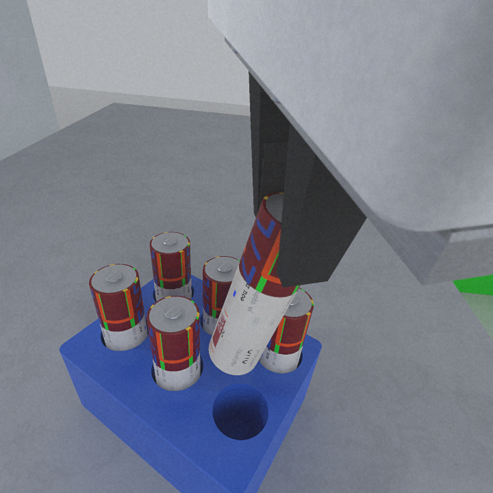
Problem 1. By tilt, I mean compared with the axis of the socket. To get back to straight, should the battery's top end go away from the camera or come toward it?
Away
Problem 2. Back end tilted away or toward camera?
toward
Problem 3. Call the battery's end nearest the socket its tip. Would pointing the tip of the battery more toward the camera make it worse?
No
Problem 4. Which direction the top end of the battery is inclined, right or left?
It is inclined to the right.
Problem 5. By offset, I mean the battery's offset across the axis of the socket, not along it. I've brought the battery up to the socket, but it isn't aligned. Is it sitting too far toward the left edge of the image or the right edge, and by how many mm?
The left edge, 5 mm
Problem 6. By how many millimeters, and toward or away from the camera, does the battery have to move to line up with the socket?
10 mm toward the camera.
